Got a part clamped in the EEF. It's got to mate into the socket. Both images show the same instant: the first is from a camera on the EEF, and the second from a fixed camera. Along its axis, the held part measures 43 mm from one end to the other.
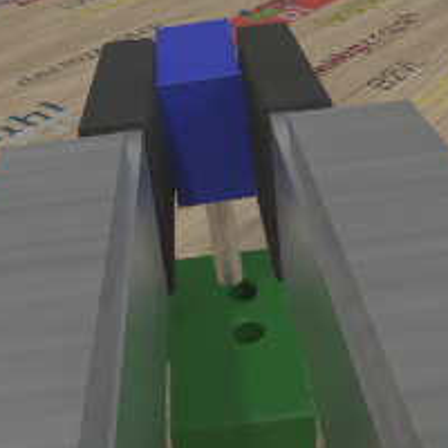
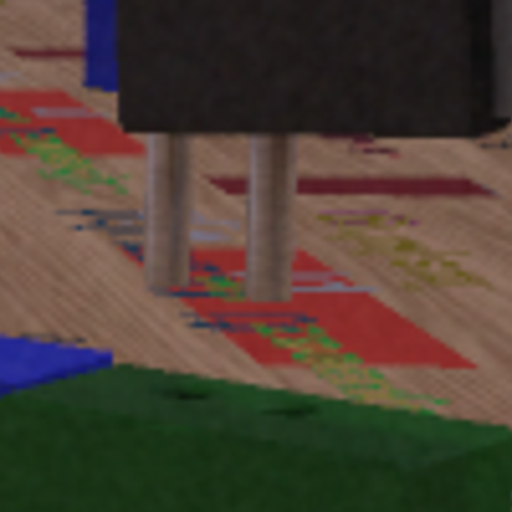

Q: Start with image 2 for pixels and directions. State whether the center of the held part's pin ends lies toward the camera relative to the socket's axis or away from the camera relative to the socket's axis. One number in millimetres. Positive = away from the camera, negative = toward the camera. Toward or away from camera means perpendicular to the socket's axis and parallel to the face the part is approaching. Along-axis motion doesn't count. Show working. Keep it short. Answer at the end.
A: Image 2: leading end at (216, 290), socket at (235, 399)
Image 1: leading end at (227, 257), socket at (245, 308)
Let g be the gap along the axis, d the offset away from image 2's camera, and s the offset to the right in image 2
s ≈ -2.5 mm
In image 2 it looks 11.2 mm out along the axis: 0.98 g + 0.2 d = 11.2
In image 1 it looks -2.4 mm across the axis (right is positive): 0.85 d + 0.53 s = -2.4
Solving: g = 11.7 mm, d = -1.3 mm
Answer: -1.3

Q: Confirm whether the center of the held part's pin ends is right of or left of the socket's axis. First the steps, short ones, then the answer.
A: Leading end at (216, 290), socket at (235, 399)
Gap along the axis ≈ 11.8 mm
Pushed straight in, it lands at (210, 400)
Its miss has a component of 25.0 px left
Scale that way ≈ 9.83 px/mm
Offset = 25.0 / 9.83 = 2.5 mm
Answer: left

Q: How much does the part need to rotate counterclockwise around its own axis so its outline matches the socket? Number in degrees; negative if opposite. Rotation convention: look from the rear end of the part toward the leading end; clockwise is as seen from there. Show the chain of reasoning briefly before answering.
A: Across its leading end, its midline runs from (146, 280) to (287, 300)
Matched to the socket, that would run from (146, 280) to (287, 300)
So it's rolled about 0°
Answer: 0
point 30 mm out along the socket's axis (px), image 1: (232, 179)
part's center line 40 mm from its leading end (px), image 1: (197, 66)
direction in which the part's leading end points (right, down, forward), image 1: [0.13, 0.87, 0.48]
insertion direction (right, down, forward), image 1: [0.09, 0.87, 0.48]
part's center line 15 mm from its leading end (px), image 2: (220, 148)
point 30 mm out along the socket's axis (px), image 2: (250, 115)
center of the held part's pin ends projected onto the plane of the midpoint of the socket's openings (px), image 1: (232, 305)

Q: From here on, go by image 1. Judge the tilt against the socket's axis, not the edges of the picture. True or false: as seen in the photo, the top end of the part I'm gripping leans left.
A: True

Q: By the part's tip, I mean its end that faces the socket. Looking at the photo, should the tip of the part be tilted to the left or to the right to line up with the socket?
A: To the left.
